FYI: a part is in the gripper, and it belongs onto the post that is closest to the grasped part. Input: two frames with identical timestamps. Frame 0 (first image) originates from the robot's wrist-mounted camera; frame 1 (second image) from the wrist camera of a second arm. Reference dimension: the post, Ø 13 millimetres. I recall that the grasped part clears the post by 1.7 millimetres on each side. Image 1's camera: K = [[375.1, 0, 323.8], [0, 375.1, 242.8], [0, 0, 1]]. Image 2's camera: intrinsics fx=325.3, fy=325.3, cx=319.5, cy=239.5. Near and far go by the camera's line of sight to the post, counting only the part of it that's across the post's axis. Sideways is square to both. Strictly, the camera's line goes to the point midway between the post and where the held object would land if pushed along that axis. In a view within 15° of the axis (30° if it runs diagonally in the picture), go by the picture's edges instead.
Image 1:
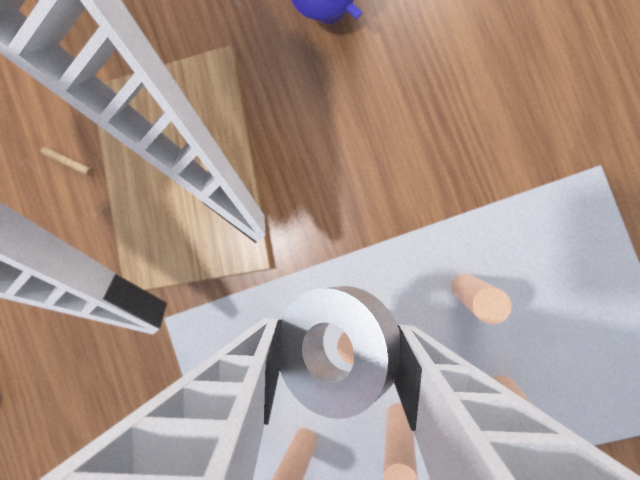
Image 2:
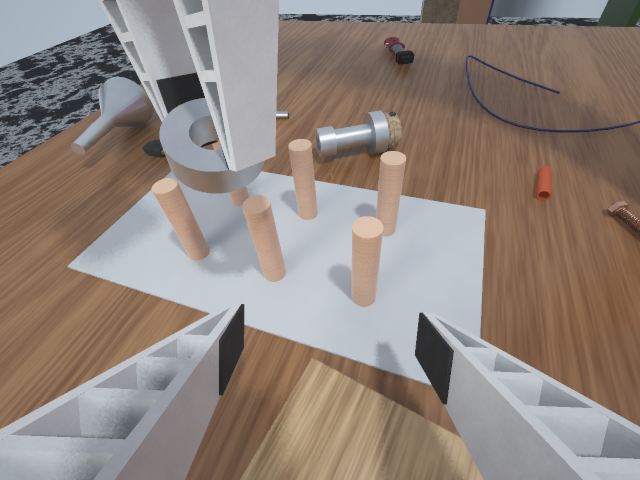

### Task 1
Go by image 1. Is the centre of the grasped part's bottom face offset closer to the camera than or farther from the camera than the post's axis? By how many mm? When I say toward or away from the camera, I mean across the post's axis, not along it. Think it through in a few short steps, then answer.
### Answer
Image 1: leading end at (346, 343), post at (353, 347)
Image 2: leading end at (218, 156), post at (256, 204)
Let g be the gap along the axis, d the offset away from image 1's camera, and s the offset to the right in image 1
s ≈ -2.6 mm
In image 1 it looks -0.2 mm out along the axis: 0.3 g + 0.95 d + 0.03 s = -0.2
In image 2 it looks 20.9 mm out along the axis: 0.78 g + 0.12 d + 0.62 s = 20.9
Solving: g = 30.4 mm, d = -9.7 mm
Final answer: closer, 9.7 mm
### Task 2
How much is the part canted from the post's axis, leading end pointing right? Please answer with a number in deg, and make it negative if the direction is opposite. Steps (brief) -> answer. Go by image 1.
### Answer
Leading end at (346, 343)
10 mm back along its center line: (331, 350)
If it were straight, that would be at (342, 354)
The difference has a component of 11.6 px left
At about 3.63 px/mm, that's 11.6 / 3.63 = 3.2 mm
Its back end leans asin(3.2 / 10) = 19° that way, so its leading end points right
Final answer: 19
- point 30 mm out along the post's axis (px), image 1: (343, 375)
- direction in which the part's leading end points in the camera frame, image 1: [0.49, 0.04, 0.87]
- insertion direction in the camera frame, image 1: [0.19, -0.02, 0.98]
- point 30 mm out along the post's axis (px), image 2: (240, 146)
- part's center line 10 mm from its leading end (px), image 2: (214, 136)
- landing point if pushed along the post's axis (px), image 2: (238, 215)
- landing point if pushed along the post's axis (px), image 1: (356, 321)
